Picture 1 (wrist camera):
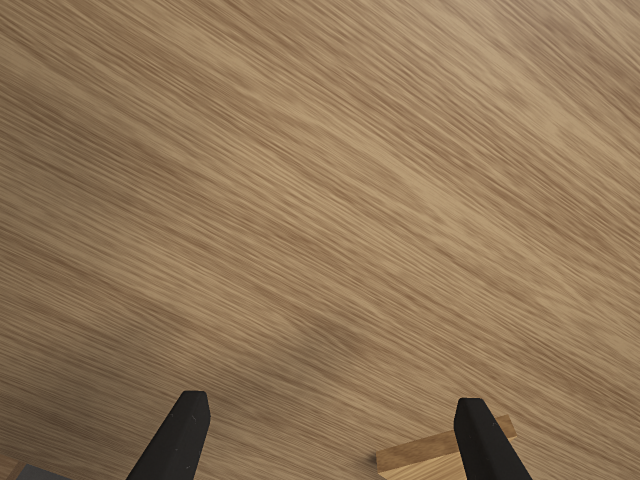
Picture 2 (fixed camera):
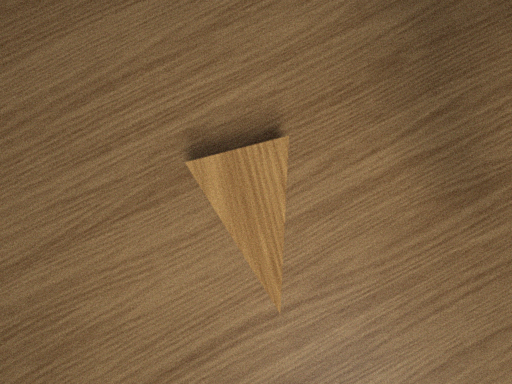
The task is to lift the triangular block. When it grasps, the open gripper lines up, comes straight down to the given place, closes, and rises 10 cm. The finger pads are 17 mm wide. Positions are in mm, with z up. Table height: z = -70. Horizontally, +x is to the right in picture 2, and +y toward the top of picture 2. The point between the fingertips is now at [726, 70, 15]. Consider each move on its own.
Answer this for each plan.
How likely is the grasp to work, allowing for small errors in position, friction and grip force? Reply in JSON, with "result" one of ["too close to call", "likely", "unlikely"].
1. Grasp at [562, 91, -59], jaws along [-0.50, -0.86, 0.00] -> {"result": "likely"}
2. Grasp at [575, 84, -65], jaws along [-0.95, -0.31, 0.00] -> {"result": "likely"}
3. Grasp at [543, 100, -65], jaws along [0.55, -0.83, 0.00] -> {"result": "unlikely"}
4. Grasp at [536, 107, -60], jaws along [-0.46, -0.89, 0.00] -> {"result": "too close to call"}
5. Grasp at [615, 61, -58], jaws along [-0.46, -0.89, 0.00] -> {"result": "unlikely"}
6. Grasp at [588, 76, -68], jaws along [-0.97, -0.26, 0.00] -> {"result": "likely"}
